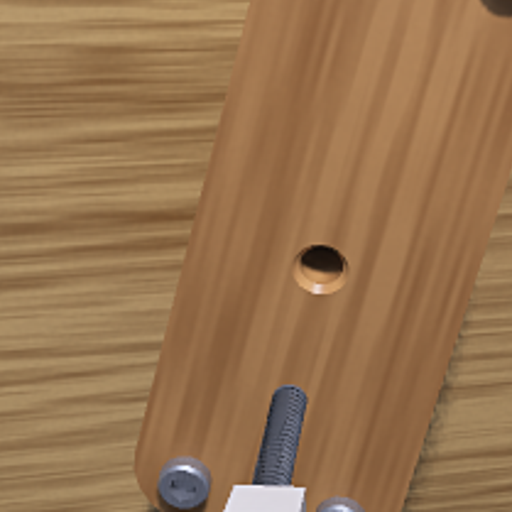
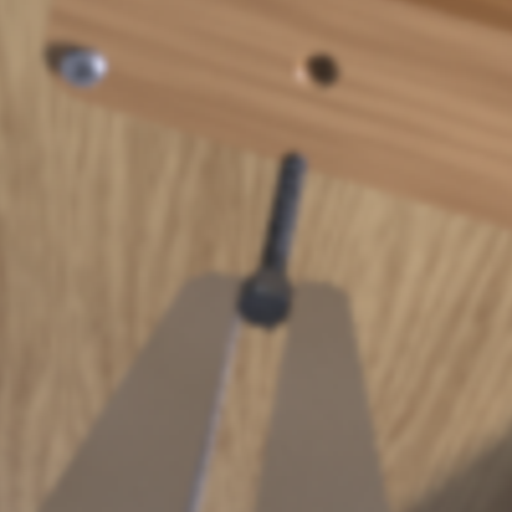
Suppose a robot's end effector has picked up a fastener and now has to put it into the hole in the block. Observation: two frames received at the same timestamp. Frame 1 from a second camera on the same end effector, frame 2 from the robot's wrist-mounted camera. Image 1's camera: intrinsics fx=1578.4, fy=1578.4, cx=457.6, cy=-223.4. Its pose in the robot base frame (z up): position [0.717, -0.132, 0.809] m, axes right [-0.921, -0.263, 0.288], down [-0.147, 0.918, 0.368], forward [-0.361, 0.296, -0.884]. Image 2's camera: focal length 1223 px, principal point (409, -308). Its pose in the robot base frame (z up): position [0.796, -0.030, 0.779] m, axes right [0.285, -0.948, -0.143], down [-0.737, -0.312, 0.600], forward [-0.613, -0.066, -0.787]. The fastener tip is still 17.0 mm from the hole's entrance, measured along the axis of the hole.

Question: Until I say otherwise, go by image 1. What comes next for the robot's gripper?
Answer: Move the fastener 0.8 mm toward the camera. Then push it straight in.
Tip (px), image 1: (290, 397)
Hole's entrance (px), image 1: (320, 269)
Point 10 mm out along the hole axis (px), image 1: (305, 337)
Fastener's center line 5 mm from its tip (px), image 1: (280, 440)
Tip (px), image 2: (294, 162)
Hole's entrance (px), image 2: (318, 70)
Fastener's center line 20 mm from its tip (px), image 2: (264, 309)
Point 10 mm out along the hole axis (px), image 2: (308, 124)
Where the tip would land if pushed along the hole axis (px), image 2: (311, 67)
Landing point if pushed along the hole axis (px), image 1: (317, 276)
